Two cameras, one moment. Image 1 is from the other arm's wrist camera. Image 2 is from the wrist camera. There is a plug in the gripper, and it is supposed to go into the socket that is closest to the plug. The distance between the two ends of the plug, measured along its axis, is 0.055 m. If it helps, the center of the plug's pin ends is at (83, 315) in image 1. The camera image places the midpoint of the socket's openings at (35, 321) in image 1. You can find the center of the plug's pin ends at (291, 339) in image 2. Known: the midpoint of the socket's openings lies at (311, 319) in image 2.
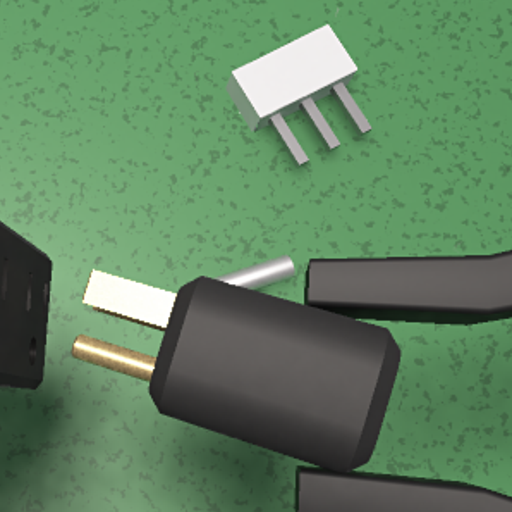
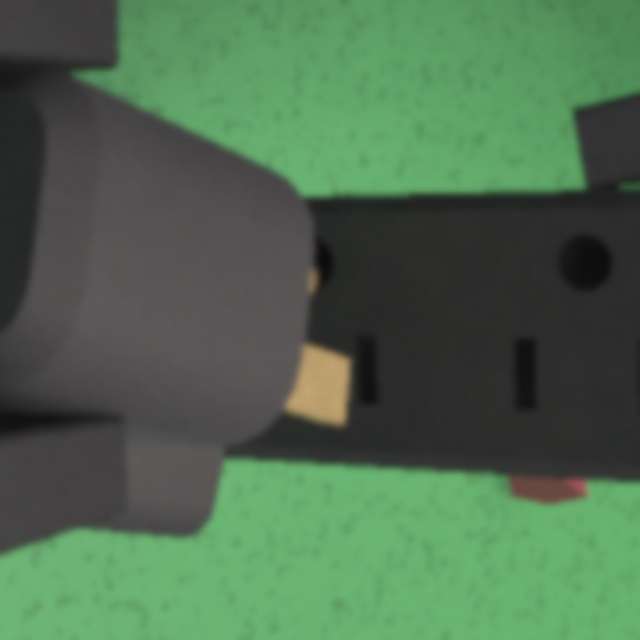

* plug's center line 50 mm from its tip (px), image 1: (350, 398)
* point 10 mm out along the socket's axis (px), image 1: (84, 324)
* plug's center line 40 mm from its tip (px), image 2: (49, 256)
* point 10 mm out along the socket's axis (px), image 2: (265, 324)
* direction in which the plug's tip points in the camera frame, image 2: [0.57, 0.22, 0.79]
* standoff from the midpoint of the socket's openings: 10.3 mm
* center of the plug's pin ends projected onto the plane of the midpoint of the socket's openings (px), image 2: (338, 333)
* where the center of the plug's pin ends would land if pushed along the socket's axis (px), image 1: (32, 312)
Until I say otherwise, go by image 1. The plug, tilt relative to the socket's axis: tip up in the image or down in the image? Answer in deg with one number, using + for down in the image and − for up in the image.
-14
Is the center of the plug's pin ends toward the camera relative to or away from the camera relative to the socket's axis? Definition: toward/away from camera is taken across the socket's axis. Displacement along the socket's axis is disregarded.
toward
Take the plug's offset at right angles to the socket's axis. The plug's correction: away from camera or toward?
Away from the camera.
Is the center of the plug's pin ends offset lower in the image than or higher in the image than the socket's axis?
higher
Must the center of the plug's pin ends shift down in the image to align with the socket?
yes
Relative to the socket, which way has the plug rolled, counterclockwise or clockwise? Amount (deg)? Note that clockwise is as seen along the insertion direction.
0°
